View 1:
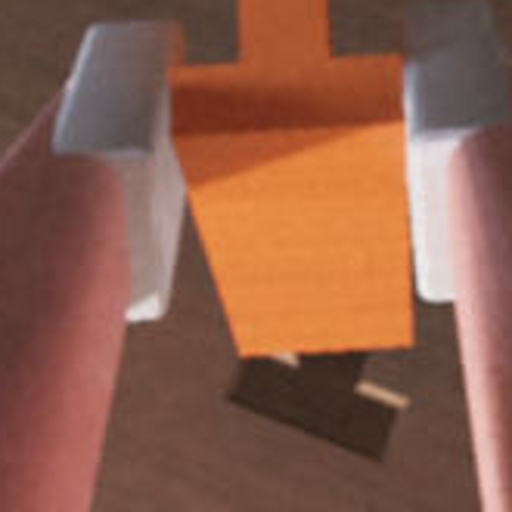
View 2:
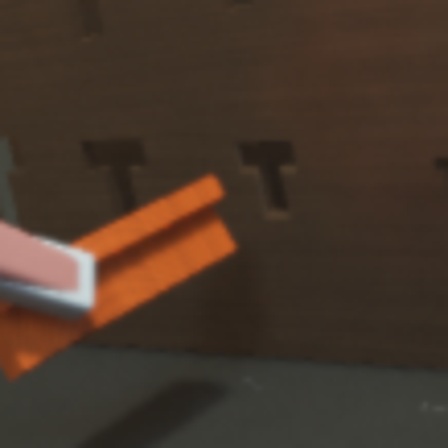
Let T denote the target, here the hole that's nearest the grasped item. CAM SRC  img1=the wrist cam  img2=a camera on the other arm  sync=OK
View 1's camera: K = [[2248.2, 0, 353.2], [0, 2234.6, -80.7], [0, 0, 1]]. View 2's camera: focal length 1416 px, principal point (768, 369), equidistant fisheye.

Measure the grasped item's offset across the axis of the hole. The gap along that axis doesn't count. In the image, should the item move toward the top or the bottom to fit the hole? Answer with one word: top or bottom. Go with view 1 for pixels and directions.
bottom

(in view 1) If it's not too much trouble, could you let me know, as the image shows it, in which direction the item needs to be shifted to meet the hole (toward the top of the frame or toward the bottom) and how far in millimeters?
Toward the bottom of the frame, 2.7 mm

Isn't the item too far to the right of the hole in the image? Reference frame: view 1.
No

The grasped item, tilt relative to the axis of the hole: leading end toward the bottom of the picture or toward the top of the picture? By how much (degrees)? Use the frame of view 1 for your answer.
Down, 1°

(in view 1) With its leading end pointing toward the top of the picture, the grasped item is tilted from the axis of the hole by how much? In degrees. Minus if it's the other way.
-1

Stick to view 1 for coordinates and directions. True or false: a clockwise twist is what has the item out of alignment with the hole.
False
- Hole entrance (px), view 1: (336, 351)
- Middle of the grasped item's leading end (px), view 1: (321, 267)
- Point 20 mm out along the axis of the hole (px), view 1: (335, 305)
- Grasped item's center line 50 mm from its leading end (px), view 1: (293, 86)
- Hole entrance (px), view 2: (269, 179)
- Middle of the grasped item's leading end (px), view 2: (210, 222)
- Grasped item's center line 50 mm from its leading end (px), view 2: (44, 311)
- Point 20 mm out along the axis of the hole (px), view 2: (211, 208)
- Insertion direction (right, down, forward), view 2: [0.35, -0.40, 0.85]
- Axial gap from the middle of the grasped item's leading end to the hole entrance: 23.4 mm
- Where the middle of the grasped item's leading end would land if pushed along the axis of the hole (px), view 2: (278, 188)
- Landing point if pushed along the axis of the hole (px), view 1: (324, 325)

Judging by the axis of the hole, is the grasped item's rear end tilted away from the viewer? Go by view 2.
No

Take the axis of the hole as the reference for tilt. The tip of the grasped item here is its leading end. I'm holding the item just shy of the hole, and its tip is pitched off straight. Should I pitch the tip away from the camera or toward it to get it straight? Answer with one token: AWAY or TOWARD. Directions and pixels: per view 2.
TOWARD

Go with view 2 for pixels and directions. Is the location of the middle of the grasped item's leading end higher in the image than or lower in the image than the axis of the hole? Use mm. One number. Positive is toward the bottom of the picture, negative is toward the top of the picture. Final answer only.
2.6

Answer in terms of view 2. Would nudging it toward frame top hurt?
No

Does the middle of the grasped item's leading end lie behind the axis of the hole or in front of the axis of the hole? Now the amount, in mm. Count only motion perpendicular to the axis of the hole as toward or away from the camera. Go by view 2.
In front, 1.4 mm

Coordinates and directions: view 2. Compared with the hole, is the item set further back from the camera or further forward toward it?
Further forward
